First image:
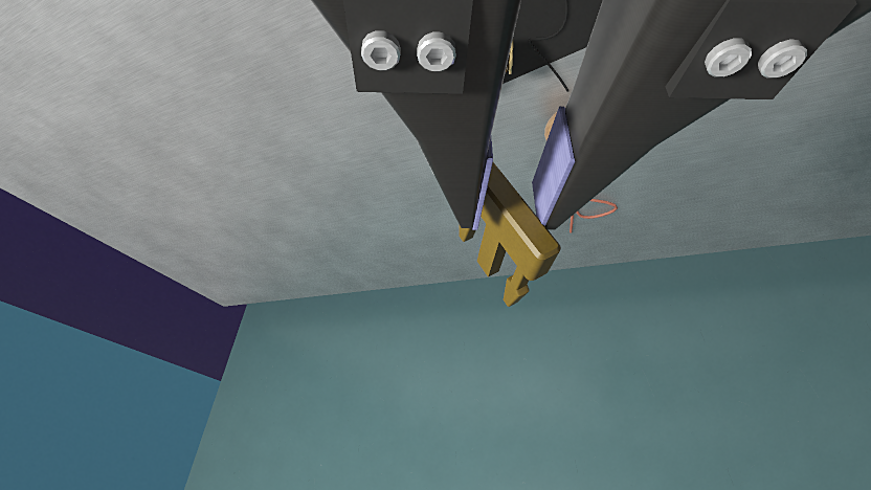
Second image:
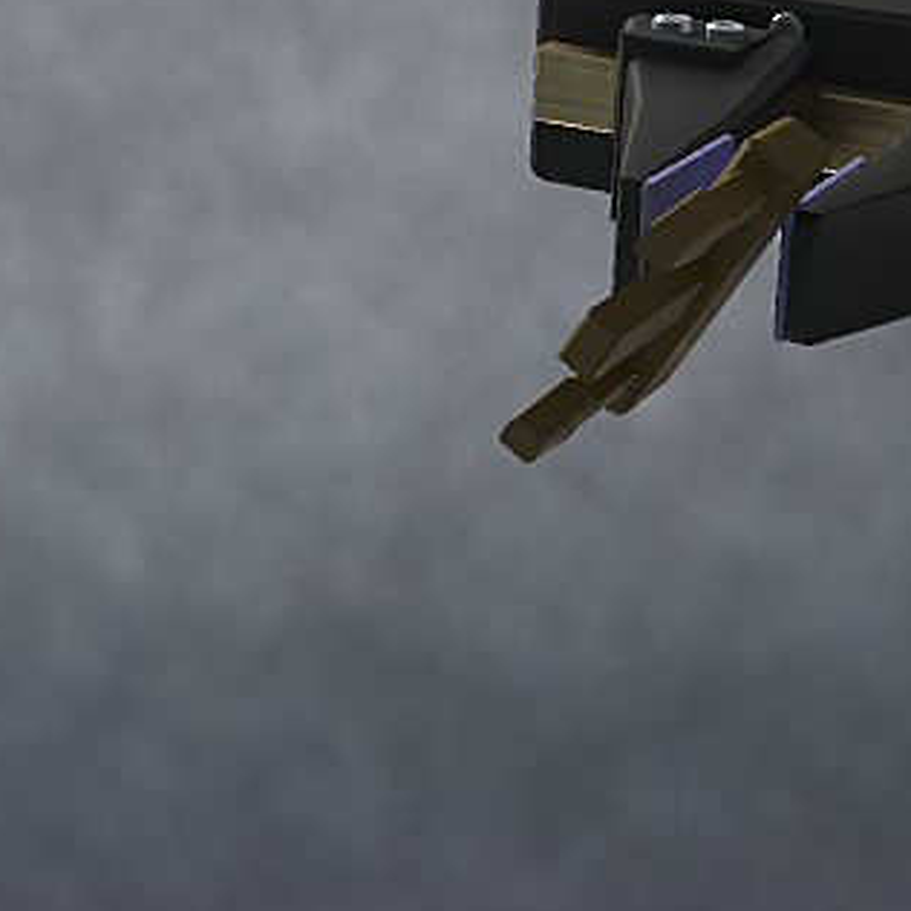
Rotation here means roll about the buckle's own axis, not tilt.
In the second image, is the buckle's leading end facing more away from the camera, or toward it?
Toward

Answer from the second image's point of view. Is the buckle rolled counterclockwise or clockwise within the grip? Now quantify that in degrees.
30° clockwise

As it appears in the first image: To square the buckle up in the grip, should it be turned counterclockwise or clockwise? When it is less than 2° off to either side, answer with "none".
Clockwise

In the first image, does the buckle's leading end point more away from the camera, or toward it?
Away
